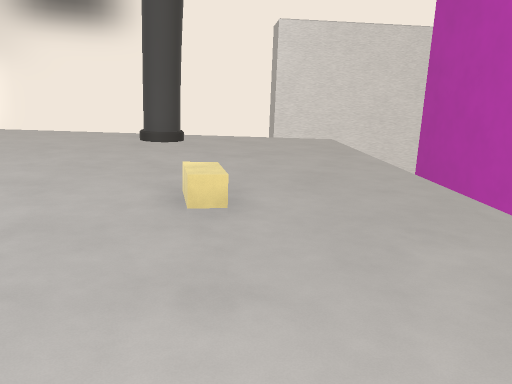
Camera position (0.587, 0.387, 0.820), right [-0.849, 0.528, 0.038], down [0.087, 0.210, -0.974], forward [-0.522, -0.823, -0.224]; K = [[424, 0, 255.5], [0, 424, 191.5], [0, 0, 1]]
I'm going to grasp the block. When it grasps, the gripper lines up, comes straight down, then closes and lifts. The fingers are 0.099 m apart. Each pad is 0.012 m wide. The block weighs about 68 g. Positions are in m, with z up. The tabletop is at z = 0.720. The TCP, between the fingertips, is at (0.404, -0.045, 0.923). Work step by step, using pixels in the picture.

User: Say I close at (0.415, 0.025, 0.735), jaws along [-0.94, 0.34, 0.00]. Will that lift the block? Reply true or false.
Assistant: Open fingertips: (152, 184) and (255, 183)
Their height above the table: 0.015 m
Way in: clear.
The fingers overlap it by 0.016 m from their tips.
Width at the pads: 0.035 m
Once gripped, the pads press on it head-on.
Weight: about 68 g
Center of mass: (203, 183), 0.001 m horizontally from the middle of where it's gripped
The pads can hold that.
Answer: true
